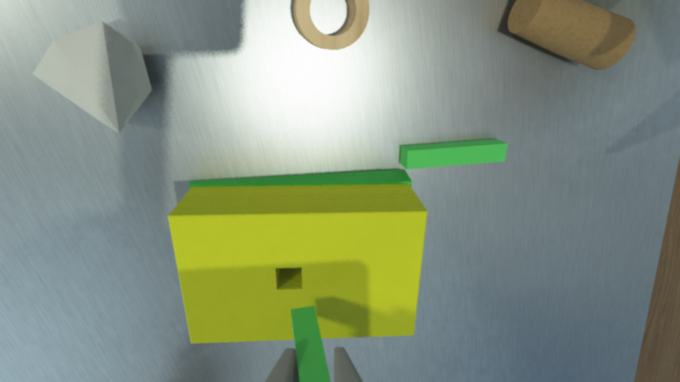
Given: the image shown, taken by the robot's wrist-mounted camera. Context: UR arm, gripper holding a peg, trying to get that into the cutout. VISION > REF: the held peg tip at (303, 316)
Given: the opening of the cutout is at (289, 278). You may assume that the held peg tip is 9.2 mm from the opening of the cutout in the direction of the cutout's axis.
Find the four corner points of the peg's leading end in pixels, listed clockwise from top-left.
(290, 309), (314, 305), (315, 324), (292, 327)
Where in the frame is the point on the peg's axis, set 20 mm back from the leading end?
(311, 366)
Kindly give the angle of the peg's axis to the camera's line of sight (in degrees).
41.0 degrees
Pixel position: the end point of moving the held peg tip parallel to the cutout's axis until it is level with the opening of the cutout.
(303, 298)
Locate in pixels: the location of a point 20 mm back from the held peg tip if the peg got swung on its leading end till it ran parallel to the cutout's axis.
(301, 367)
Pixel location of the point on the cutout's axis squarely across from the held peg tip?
(287, 296)
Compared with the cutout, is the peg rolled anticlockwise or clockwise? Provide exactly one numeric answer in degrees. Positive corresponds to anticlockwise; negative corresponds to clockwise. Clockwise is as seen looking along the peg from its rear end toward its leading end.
1.8
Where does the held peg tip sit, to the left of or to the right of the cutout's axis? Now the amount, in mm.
right, 5.4 mm
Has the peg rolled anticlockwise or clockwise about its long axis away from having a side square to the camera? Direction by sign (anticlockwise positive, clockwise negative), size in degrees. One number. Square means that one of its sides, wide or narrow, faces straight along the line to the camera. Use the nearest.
-4.3
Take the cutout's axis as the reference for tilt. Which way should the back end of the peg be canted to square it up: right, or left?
It should be canted left.
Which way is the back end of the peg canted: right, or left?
It's canted right.
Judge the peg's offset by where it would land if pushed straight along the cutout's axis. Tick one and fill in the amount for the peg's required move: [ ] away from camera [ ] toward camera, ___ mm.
Toward camera, 7.7 mm
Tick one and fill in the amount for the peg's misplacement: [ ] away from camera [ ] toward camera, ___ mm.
Away from camera, 7.7 mm
